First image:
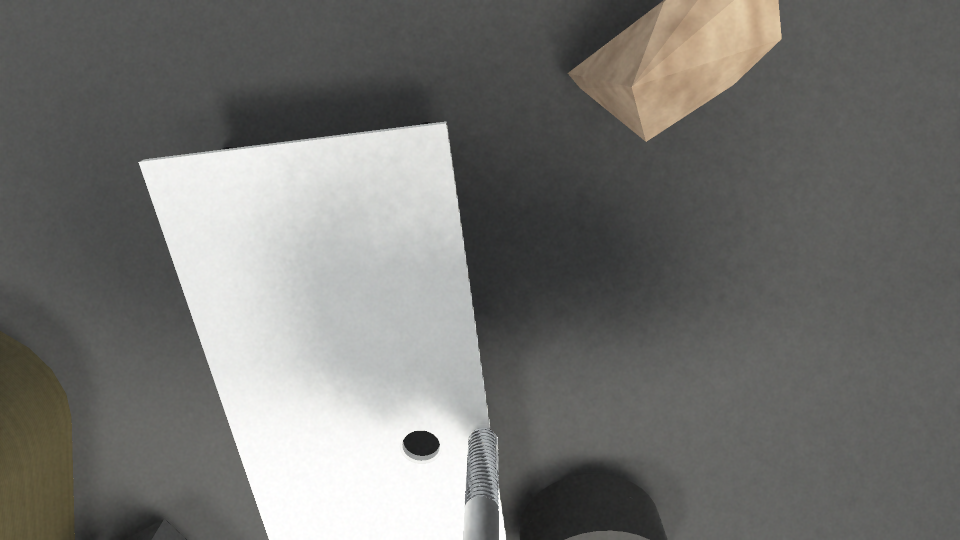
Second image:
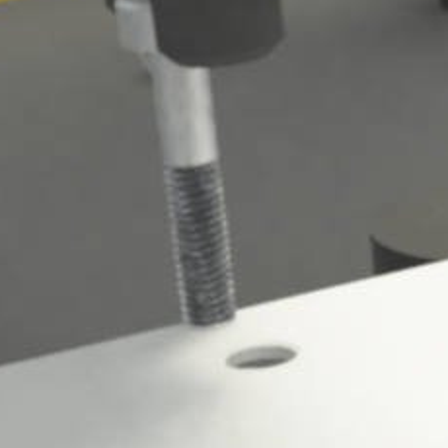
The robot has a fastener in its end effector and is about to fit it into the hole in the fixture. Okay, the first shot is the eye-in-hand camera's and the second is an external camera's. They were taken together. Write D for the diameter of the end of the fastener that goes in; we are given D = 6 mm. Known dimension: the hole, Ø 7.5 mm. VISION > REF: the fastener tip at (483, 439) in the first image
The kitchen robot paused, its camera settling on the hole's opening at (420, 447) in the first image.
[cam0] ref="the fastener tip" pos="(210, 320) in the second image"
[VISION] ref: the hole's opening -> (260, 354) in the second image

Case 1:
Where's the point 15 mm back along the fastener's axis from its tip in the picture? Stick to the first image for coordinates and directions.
(481, 494)

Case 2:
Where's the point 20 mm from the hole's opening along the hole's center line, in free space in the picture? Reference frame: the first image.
(410, 525)

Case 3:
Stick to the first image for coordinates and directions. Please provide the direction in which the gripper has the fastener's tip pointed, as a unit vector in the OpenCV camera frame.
[0.02, -0.40, 0.92]

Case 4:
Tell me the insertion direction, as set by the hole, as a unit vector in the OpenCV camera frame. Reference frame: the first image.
[0.00, -0.40, 0.92]

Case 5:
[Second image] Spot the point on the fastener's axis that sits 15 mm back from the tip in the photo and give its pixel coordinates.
(194, 188)

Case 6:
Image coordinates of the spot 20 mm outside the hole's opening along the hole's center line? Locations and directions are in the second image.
(238, 169)

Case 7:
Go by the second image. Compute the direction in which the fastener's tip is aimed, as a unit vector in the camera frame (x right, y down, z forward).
[0.06, 0.91, 0.41]

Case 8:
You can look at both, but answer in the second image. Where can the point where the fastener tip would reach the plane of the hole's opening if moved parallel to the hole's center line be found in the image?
(210, 322)

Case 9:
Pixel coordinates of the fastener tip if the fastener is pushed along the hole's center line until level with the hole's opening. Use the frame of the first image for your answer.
(483, 438)

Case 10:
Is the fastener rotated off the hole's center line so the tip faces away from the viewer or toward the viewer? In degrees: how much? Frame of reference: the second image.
1° away

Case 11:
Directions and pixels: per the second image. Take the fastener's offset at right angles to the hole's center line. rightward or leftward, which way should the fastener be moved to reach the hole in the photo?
rightward

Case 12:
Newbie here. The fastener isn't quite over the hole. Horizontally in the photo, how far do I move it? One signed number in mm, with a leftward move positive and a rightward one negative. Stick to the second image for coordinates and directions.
-4.8 mm

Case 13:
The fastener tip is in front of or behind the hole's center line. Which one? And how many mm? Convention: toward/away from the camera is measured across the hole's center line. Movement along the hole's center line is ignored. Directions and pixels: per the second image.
11.6 mm behind

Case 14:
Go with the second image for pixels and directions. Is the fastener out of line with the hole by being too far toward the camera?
No
